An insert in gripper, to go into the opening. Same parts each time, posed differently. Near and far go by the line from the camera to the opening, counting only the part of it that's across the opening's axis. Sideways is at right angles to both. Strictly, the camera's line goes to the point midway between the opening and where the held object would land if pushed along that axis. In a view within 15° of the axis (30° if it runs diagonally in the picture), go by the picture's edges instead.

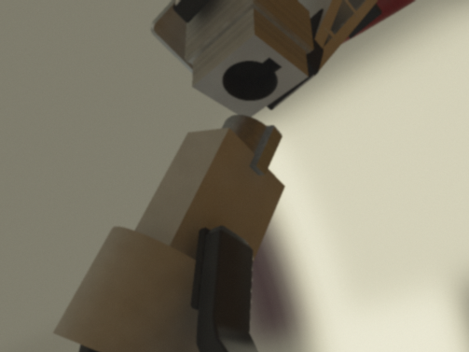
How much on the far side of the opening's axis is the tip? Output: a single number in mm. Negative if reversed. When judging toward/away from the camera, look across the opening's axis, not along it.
-2.2

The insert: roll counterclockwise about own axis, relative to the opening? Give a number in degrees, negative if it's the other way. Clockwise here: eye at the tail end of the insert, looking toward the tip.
-9

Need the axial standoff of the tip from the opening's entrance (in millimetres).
17.2 mm

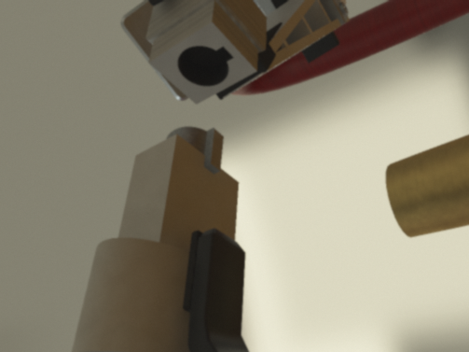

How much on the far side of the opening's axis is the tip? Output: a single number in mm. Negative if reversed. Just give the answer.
0.0

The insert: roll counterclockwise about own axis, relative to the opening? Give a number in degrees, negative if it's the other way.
0

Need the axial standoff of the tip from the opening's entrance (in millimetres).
26.5 mm

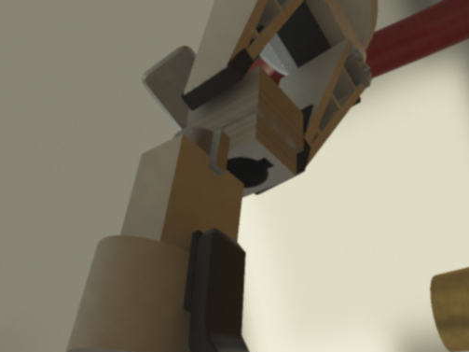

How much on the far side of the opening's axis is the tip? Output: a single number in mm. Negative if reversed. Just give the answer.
-12.4

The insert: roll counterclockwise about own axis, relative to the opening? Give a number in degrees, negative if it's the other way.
0

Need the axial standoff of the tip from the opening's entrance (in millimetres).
2.2 mm

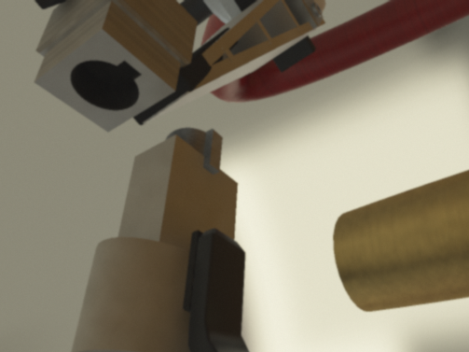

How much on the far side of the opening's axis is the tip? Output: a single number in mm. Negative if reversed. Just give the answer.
10.7

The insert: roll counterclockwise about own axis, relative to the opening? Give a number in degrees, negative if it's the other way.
-1

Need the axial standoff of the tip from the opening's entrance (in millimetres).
0.5 mm

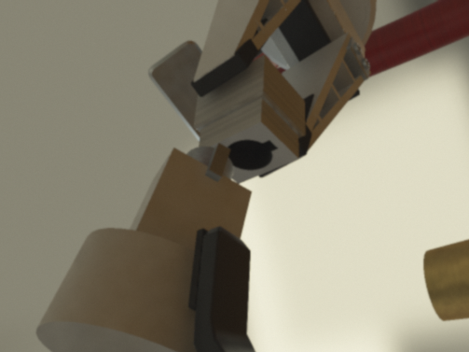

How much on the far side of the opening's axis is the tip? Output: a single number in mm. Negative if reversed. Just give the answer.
-10.4

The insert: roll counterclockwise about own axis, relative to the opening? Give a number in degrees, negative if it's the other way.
23

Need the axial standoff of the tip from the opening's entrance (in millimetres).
12.9 mm

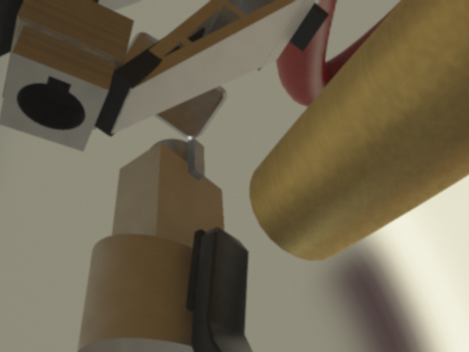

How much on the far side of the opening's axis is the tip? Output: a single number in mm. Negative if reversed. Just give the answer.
4.7

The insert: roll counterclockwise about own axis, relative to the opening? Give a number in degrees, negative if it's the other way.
-24

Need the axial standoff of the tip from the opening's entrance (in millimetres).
1.1 mm

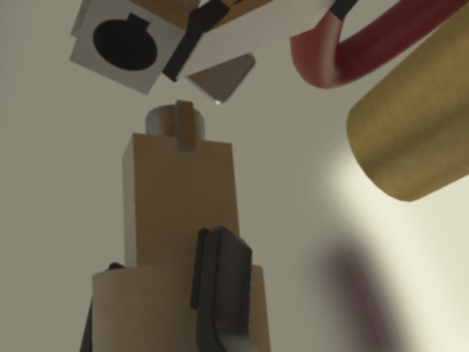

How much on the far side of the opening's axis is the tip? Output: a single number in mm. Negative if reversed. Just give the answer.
3.8

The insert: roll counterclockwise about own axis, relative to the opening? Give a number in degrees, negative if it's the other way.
9

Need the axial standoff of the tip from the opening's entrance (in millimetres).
12.7 mm
